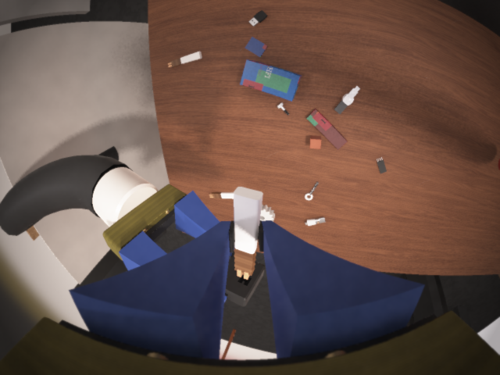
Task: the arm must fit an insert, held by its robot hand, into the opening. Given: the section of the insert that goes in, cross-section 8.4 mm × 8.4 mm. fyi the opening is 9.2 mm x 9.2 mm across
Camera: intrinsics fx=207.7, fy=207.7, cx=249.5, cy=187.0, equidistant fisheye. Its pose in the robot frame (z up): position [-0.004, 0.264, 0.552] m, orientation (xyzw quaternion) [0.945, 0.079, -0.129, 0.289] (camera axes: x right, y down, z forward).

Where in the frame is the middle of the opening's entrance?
[244, 279]
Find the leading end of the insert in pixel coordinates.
[244, 273]
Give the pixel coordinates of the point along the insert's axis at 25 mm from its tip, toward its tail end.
[245, 254]
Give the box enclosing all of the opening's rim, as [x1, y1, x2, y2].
[237, 274, 251, 285]
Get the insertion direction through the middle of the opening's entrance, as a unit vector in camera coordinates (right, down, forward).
[-0.07, 0.82, 0.57]
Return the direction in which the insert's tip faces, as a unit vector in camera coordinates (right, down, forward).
[-0.04, 0.83, 0.56]
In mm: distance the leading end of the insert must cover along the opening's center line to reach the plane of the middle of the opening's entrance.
23.3 mm
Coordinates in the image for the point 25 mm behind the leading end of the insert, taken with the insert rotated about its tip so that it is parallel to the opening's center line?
[246, 254]
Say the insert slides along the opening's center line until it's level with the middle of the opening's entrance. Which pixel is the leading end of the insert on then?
[242, 287]
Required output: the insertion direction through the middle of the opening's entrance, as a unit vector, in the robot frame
[0.00, -1.00, 0.00]
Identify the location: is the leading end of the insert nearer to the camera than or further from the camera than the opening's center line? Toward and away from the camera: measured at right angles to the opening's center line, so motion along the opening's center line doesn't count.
Nearer
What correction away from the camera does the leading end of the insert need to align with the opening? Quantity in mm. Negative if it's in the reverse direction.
7.9
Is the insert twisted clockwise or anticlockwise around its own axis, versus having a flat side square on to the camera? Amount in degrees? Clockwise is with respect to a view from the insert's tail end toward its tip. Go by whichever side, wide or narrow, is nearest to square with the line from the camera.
Hard to tell from this view: probably between 25 deg clockwise and 4 deg anticlockwise. I'd look again from closer, or from another side.
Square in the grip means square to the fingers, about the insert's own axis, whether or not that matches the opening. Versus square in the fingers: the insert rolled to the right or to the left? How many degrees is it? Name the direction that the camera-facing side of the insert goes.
Can't tell exactly from this view: somewhere between 42 deg left and 13 deg left. I'd look again from closer, or from another side.
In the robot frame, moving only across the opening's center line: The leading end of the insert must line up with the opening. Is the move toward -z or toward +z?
-z
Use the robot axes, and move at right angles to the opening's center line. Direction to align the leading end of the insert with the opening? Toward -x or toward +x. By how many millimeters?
0.9 mm -x
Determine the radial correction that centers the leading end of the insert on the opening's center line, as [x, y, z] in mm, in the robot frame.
[-0.9, 0.0, -7.9]
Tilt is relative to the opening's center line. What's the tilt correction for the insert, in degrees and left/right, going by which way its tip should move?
2° left
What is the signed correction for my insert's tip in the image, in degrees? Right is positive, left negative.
-2°
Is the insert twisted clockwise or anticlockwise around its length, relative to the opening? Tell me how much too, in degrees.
Can't tell exactly from this view: probably between 16 deg clockwise and 13 deg anticlockwise. I'd look again from closer, or from another side.
